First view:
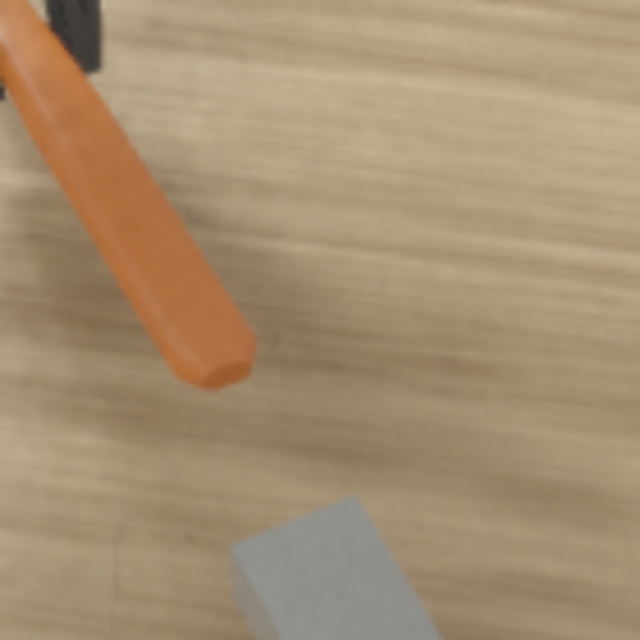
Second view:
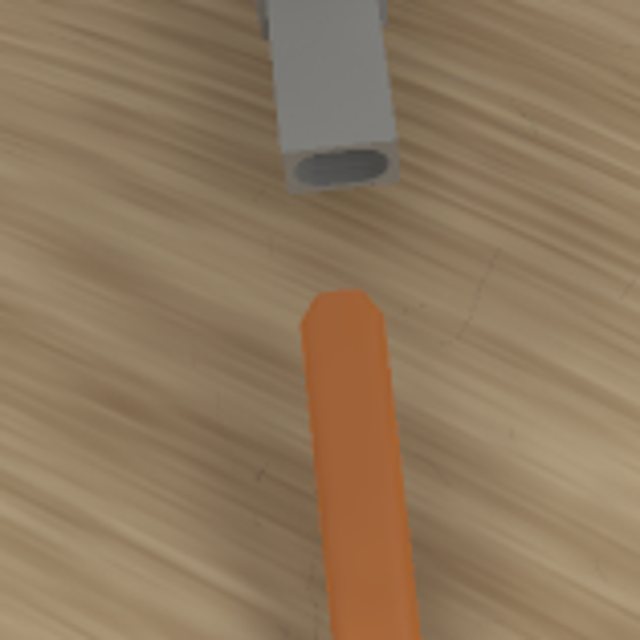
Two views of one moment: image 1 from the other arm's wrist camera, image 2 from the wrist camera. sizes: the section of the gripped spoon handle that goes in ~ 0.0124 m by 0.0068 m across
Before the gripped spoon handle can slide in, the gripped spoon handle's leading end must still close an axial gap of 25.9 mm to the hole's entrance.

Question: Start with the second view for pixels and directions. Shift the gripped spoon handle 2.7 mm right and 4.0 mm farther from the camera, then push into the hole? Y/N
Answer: No. Tilt the gripped spoon handle's rear end 6° closer to the camera, pivoting on its leading end. Twist it 3° clockwise, as seen from its rear end. Then make that move, and slide it straight in.
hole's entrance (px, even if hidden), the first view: (293, 546)
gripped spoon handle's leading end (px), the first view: (227, 375)
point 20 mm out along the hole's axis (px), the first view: (229, 433)
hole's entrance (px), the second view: (341, 167)
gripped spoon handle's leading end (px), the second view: (339, 296)
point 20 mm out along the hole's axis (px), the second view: (354, 273)
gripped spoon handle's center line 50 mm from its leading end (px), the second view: (374, 623)
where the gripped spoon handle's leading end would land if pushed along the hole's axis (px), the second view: (323, 156)
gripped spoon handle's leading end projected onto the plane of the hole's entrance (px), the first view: (311, 521)
